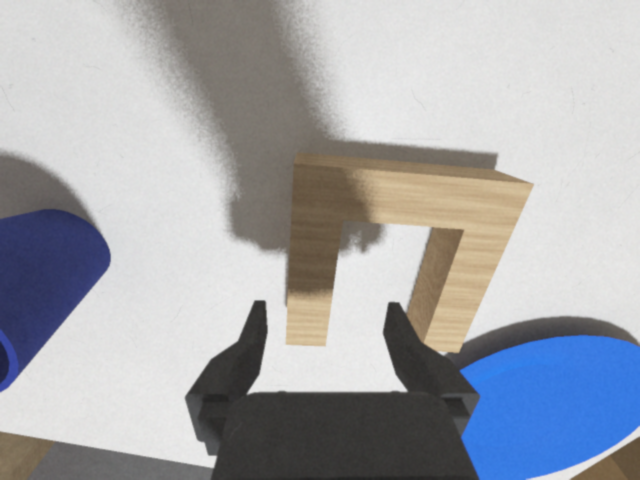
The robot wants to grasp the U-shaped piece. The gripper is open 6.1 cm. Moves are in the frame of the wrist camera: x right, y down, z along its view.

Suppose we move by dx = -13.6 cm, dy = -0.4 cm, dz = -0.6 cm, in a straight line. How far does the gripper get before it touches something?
About 9.7 cm

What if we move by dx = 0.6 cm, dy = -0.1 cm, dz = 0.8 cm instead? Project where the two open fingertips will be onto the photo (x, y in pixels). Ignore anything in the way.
(280, 311) and (391, 312)

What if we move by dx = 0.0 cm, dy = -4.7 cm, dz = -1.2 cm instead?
(262, 223) and (391, 226)

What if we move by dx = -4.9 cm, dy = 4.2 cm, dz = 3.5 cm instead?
(201, 367) and (296, 367)

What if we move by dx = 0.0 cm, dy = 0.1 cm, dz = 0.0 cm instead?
(267, 319) and (385, 320)

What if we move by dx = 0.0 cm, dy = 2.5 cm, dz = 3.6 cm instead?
(278, 340) and (371, 341)

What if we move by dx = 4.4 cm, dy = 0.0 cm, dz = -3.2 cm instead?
(362, 340) and (512, 341)

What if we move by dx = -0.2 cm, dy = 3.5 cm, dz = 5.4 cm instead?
(279, 344) and (364, 345)

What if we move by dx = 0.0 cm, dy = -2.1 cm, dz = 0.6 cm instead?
(269, 275) and (382, 277)
